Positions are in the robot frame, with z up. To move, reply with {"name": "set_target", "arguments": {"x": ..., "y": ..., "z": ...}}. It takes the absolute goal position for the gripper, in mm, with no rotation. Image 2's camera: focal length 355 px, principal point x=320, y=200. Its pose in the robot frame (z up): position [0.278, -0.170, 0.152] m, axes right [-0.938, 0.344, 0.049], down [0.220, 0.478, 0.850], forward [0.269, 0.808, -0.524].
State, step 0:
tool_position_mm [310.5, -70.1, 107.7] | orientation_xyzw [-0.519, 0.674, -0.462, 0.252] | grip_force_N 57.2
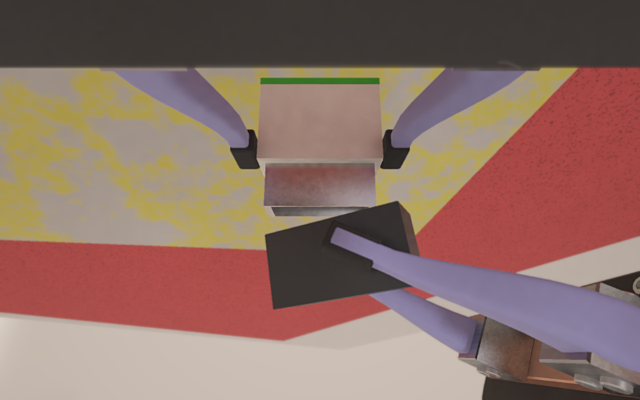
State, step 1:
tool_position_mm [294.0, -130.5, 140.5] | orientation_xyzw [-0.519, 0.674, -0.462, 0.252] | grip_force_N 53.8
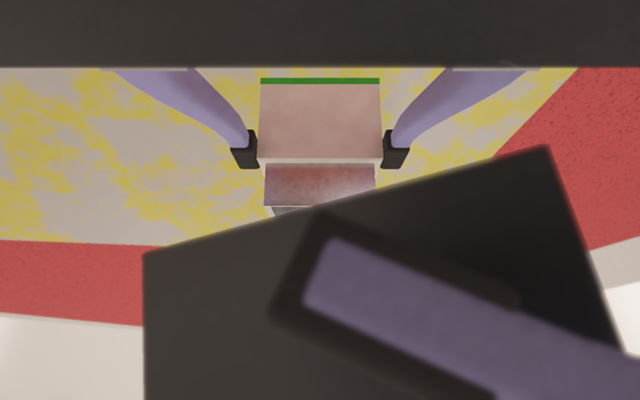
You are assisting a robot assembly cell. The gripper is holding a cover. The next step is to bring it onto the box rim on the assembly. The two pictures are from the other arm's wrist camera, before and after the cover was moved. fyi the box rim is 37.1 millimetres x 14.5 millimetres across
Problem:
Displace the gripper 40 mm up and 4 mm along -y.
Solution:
{"name": "set_target", "arguments": {"x": 294.0, "y": -134.5, "z": 180.5}}
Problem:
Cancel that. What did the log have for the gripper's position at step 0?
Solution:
[310.5, -70.1, 107.7]
